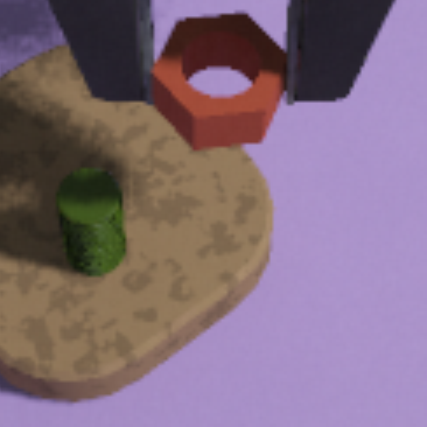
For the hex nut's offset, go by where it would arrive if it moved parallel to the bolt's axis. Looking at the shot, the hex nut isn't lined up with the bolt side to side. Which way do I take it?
Left
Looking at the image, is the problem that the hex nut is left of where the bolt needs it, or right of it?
It's right of it.
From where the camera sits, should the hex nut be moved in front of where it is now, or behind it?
in front
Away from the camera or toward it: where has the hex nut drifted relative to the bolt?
Away from it
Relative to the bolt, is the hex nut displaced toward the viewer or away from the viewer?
Away from the viewer
